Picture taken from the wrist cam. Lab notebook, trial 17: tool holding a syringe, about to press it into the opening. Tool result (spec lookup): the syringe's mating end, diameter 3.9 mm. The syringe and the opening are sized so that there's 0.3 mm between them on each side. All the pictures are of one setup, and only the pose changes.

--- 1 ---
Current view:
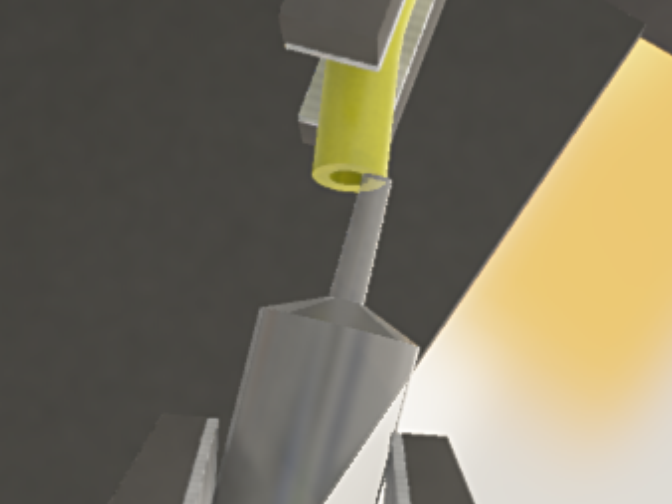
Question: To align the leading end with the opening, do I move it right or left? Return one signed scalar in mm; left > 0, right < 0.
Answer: 3
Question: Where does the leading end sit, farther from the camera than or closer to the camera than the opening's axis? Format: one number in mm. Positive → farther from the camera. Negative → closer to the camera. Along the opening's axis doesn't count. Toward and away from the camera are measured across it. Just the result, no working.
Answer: -6
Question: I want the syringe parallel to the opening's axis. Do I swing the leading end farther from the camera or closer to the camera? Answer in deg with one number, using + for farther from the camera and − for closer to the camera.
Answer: 11.7
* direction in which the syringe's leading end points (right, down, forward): [0.24, -0.97, -0.10]

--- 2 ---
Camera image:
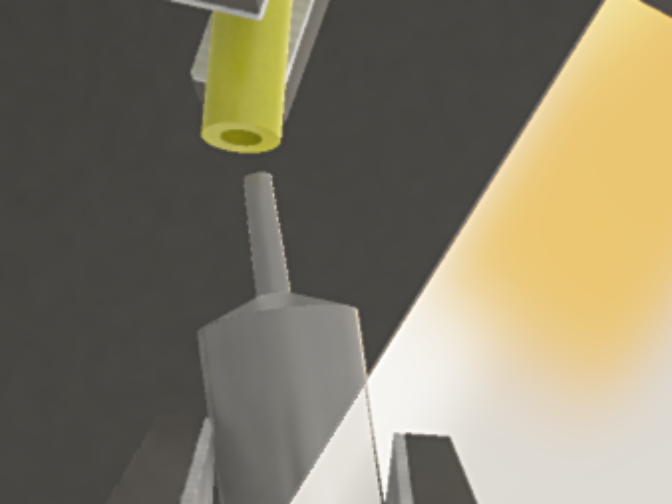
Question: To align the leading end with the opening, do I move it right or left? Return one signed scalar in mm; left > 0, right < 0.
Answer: 2
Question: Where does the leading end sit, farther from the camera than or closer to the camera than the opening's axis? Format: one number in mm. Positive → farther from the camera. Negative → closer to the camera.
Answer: 7
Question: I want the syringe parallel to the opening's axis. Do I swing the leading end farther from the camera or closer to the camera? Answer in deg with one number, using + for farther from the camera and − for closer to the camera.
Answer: 2.1
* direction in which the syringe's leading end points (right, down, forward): [-0.14, -0.99, 0.05]

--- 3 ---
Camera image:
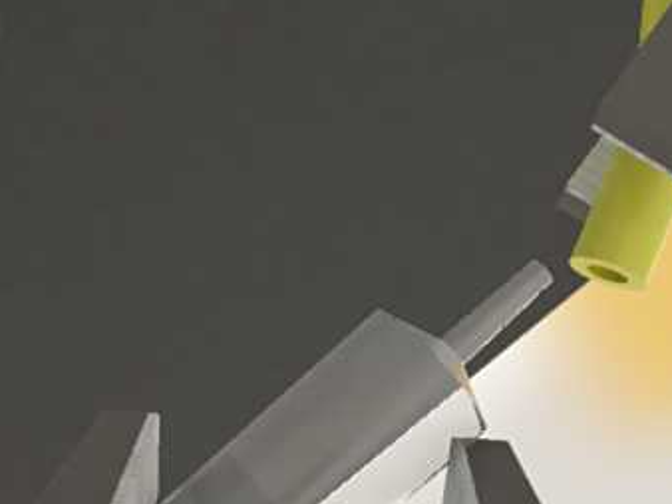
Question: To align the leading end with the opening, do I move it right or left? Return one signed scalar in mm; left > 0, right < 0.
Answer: -7
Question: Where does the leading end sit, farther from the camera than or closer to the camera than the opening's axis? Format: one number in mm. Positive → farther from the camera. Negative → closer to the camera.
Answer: 3
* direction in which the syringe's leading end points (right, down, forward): [0.75, -0.67, -0.01]

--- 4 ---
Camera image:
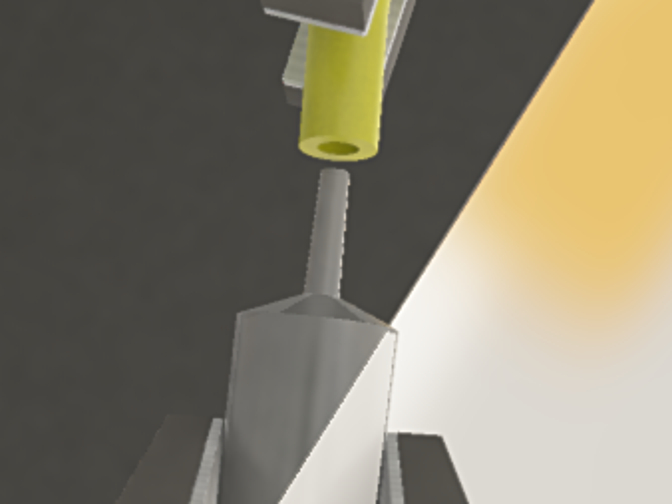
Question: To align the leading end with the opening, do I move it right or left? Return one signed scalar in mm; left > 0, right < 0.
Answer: 0
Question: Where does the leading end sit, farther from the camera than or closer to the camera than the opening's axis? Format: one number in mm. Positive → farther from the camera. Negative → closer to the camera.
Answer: 3
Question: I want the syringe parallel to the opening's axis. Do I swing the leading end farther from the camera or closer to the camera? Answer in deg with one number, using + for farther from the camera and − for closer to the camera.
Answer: 4.3
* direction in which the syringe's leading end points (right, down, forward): [0.11, -0.99, -0.05]

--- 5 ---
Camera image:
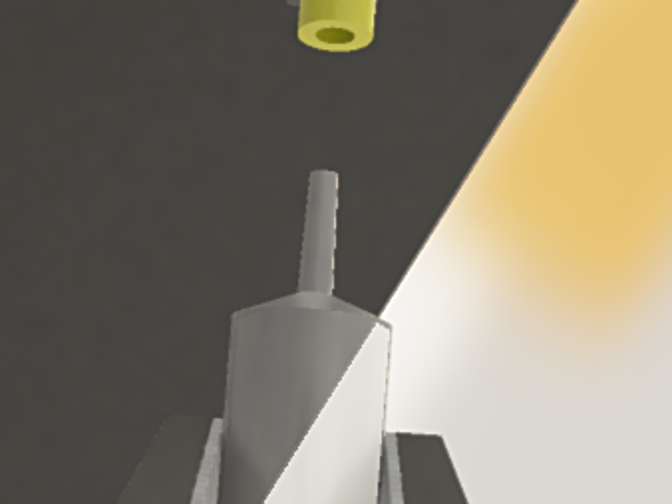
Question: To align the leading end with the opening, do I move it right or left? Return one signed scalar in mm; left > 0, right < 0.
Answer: 0
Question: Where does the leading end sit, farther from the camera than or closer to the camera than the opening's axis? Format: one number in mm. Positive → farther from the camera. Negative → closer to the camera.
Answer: 0
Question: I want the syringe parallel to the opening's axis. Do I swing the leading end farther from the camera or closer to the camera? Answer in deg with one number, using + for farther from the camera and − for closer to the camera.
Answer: 0.0
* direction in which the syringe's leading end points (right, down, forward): [0.08, -1.00, 0.03]

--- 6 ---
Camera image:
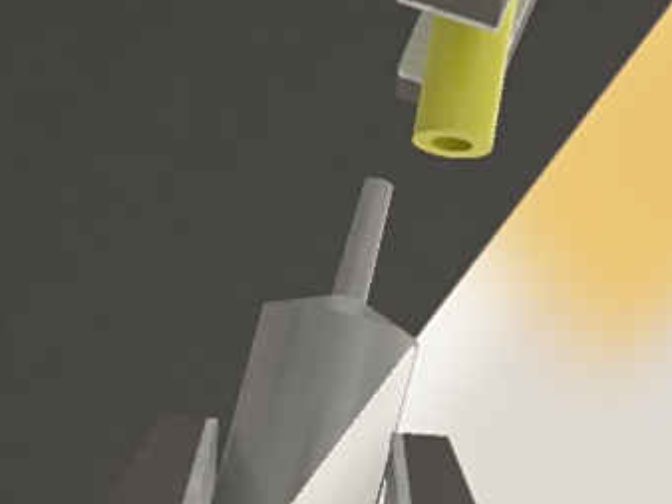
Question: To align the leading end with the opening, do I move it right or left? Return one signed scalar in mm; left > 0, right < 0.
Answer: -7
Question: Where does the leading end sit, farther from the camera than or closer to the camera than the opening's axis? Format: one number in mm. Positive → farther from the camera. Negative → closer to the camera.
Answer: 6
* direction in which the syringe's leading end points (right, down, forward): [0.26, -0.97, 0.03]

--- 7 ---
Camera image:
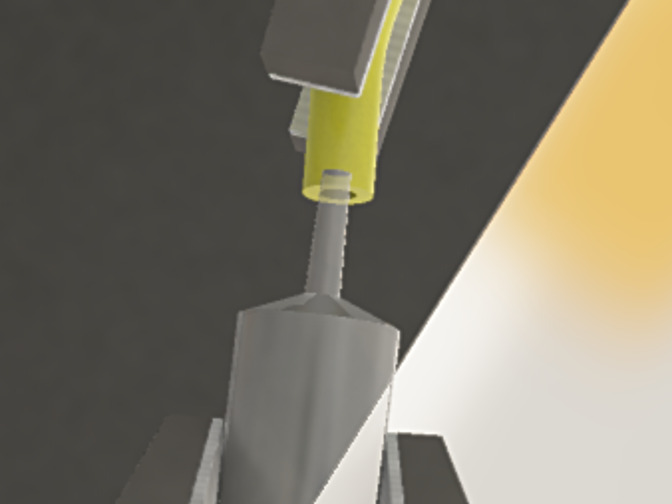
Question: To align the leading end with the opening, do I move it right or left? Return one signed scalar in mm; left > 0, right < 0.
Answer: 0
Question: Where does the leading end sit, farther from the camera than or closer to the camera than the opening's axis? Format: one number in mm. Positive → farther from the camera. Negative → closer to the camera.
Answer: -10
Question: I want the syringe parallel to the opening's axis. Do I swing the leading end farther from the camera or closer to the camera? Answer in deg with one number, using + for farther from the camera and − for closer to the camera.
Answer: 2.8
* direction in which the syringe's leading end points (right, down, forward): [0.12, -0.99, -0.02]

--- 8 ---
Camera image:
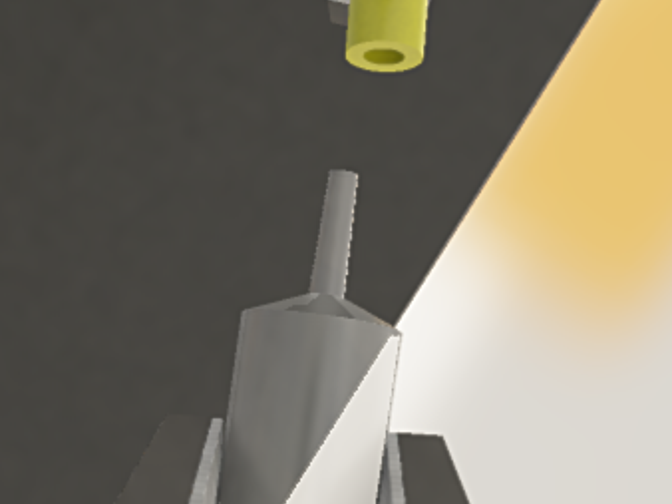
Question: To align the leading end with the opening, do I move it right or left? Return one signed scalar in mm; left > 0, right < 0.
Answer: -3
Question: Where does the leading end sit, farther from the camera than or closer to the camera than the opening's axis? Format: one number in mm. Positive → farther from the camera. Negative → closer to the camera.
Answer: 2
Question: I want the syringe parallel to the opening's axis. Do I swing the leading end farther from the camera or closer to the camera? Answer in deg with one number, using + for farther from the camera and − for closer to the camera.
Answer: 2.7
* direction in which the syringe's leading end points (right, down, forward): [0.14, -0.99, -0.02]
